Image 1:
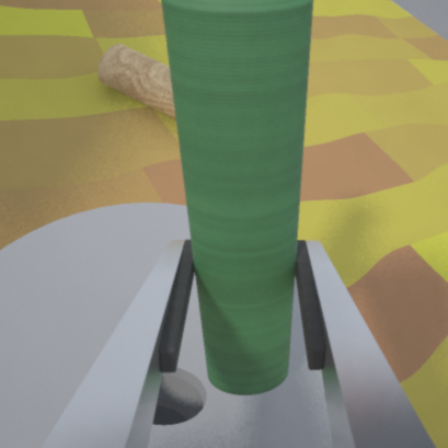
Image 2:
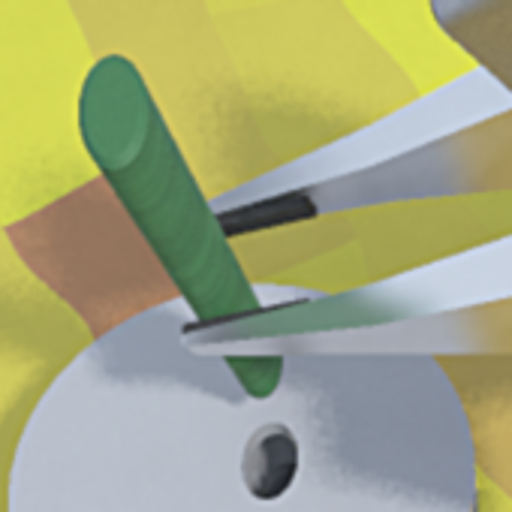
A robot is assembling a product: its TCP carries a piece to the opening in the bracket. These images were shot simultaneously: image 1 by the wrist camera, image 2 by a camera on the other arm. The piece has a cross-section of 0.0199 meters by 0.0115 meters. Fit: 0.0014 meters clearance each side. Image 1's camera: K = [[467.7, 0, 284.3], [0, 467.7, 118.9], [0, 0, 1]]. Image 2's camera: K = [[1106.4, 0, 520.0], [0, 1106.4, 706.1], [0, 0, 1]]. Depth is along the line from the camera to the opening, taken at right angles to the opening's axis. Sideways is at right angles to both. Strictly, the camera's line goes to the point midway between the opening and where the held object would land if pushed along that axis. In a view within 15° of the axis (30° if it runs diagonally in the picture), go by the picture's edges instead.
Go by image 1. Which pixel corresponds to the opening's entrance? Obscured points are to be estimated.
[162, 393]
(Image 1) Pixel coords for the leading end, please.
[248, 373]
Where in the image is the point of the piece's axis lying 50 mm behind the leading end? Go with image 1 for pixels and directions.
[244, 235]
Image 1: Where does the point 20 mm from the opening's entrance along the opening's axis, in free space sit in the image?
[172, 353]
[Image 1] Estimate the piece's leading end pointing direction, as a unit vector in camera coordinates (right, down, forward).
[-0.03, 0.82, 0.57]
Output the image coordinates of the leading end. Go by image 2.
[260, 362]
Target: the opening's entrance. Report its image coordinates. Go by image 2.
[270, 460]
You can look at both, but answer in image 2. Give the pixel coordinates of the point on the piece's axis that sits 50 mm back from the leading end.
[199, 258]
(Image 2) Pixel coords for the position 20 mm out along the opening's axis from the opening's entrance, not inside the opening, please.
[251, 414]
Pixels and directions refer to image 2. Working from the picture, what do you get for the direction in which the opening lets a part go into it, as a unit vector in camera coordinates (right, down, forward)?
[0.00, 0.34, 0.94]
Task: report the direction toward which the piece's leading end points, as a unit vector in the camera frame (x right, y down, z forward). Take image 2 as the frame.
[0.01, 0.11, 0.99]
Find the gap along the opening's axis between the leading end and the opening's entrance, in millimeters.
13.6 mm
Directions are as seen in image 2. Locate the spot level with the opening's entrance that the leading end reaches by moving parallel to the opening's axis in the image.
[272, 396]
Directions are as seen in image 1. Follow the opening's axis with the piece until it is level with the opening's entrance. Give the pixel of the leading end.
[237, 398]
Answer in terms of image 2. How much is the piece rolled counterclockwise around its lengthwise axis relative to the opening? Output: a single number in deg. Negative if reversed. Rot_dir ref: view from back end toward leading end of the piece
3
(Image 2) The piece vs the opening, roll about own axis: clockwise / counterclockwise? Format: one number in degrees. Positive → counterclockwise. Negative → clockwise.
3
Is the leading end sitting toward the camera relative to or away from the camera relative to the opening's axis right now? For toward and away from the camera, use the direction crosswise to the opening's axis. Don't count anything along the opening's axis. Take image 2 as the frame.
Away
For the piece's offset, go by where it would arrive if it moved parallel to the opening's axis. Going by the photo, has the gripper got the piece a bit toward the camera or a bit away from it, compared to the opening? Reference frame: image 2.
A bit away from the camera, 18.3 mm.
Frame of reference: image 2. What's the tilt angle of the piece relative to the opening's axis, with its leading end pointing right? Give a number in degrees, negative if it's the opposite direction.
6
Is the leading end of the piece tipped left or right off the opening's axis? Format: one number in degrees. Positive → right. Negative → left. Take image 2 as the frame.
6
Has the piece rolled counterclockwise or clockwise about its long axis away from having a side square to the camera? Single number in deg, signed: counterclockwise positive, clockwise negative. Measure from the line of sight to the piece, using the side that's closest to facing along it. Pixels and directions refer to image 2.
-27
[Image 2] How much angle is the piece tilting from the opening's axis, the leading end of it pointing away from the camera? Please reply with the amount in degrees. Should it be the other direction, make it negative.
12
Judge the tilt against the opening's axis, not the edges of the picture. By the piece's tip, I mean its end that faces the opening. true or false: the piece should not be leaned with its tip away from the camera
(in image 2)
true
